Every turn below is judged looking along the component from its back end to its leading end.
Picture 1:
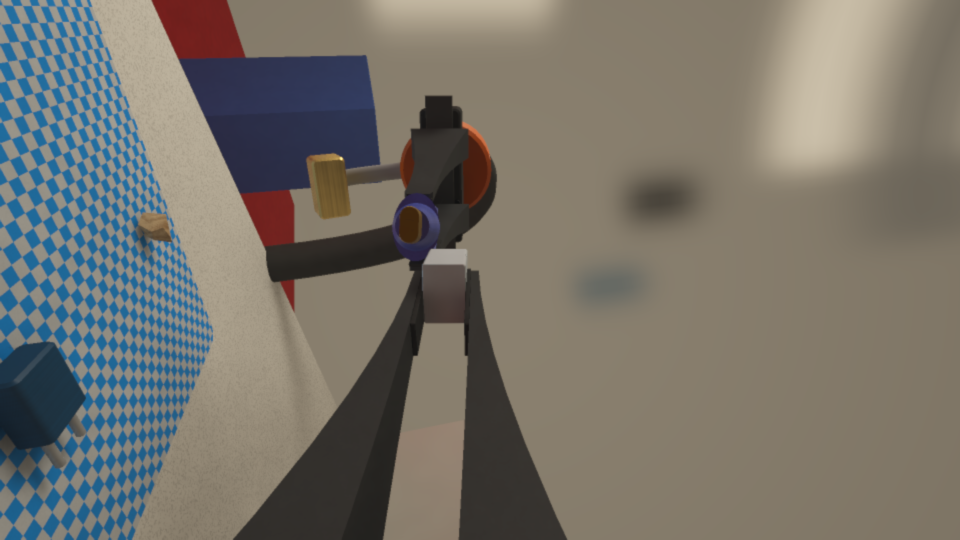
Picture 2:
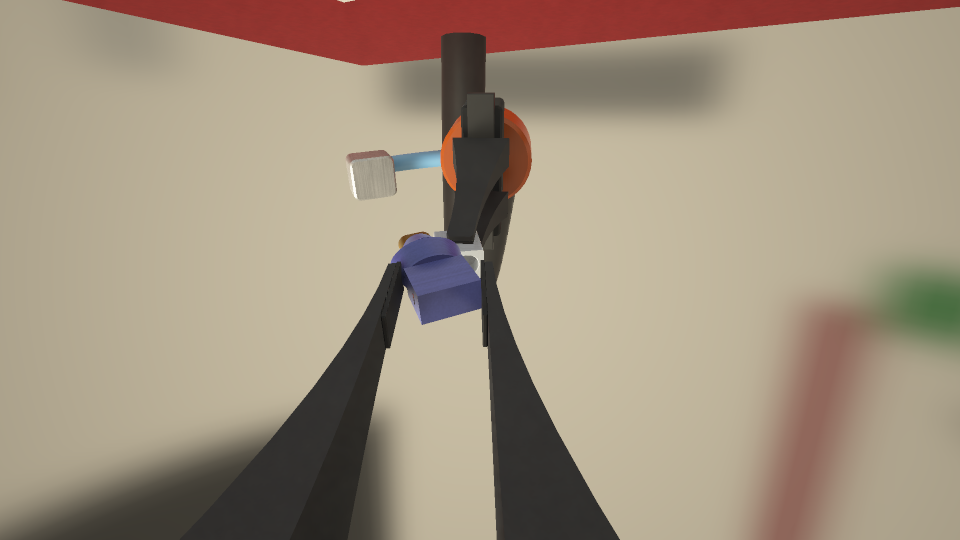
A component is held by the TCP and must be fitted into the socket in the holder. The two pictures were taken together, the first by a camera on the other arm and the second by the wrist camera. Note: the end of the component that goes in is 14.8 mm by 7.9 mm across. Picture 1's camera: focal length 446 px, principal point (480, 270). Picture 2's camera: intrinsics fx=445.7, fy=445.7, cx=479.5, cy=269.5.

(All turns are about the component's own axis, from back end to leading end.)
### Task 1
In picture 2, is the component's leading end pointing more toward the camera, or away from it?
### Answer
away
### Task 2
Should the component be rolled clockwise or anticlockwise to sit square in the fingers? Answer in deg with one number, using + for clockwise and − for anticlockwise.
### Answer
3.1
